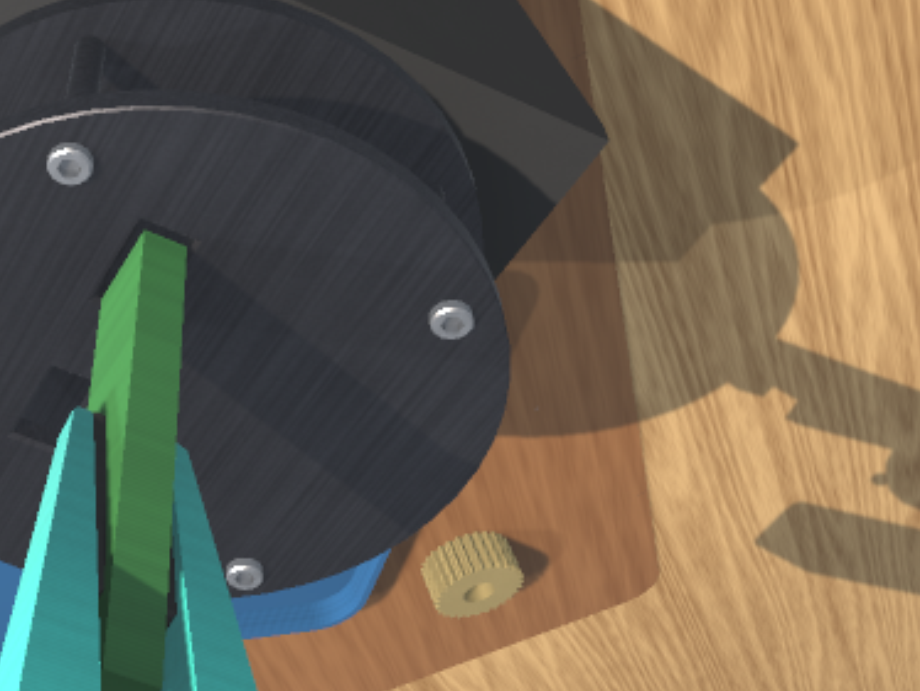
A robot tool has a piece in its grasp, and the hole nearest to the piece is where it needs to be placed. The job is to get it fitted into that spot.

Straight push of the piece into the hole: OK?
Yes. It's lined up and straight, so push it straight in.
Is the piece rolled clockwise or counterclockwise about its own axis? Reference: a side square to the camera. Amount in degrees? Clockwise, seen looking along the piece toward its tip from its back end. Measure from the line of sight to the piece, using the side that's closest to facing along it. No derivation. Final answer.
clockwise, 21.1 degrees
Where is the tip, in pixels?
(143, 273)
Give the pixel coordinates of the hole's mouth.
(144, 271)
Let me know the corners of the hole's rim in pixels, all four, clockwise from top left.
(142, 222), (194, 243), (145, 319), (95, 299)
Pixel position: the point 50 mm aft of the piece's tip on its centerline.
(118, 542)
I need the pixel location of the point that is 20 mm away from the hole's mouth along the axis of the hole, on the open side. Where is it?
(135, 365)
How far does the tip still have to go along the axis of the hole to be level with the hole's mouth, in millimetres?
0.2 mm
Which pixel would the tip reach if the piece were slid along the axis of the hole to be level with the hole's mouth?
(143, 272)
